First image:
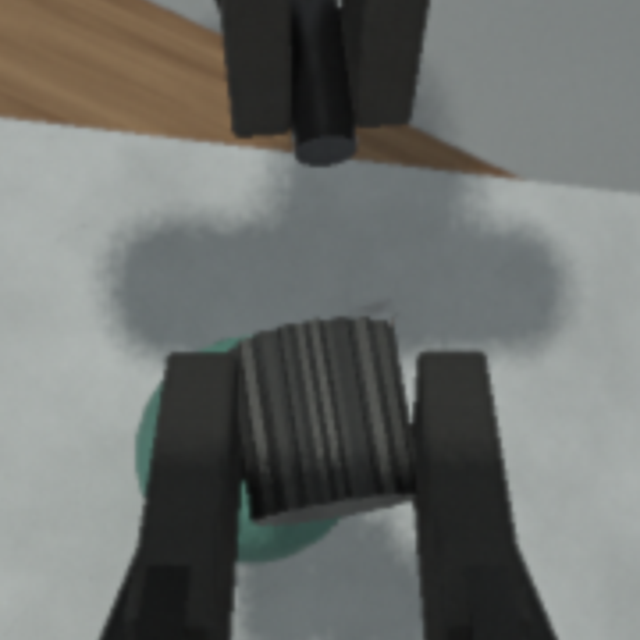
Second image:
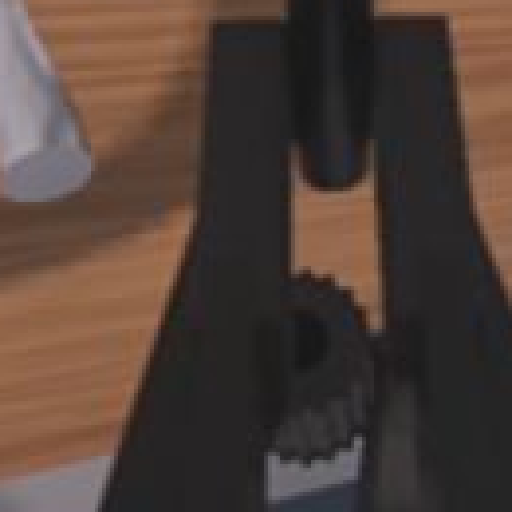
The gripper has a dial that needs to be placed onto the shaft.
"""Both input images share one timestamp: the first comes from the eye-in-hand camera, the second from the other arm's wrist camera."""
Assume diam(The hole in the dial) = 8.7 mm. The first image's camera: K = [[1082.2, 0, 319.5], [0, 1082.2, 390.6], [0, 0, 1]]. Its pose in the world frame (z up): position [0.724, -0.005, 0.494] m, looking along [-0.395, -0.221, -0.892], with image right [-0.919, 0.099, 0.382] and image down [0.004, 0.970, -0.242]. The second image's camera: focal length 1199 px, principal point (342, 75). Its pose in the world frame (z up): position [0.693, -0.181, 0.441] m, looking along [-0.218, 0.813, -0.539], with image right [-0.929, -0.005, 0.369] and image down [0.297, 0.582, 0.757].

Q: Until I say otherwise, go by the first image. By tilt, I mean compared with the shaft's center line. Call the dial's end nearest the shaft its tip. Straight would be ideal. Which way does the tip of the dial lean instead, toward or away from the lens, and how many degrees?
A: Toward the lens, 3°

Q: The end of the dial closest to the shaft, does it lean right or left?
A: It leans left.

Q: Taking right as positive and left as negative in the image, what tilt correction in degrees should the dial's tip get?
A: 2°

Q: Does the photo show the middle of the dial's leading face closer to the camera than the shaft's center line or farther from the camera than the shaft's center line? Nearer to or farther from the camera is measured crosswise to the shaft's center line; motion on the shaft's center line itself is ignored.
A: Closer

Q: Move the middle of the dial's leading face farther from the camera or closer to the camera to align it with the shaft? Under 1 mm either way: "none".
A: Farther
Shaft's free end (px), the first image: (326, 152)
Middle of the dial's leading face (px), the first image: (310, 342)
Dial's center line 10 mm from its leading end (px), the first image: (323, 425)
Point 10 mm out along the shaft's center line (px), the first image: (335, 222)
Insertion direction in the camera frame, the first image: [-0.11, -0.96, 0.26]
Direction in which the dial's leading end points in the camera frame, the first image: [-0.16, -0.97, 0.20]
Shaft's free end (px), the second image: (333, 160)
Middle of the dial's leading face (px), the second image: (294, 340)
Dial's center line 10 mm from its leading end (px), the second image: (301, 369)
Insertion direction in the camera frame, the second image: [-0.01, -0.61, -0.79]
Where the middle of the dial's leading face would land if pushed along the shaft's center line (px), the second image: (284, 224)
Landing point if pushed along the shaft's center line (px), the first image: (284, 125)

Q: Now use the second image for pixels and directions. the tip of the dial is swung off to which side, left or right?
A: left

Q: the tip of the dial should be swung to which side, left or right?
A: right

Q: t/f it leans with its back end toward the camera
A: false

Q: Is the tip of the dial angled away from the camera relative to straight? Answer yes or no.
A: no
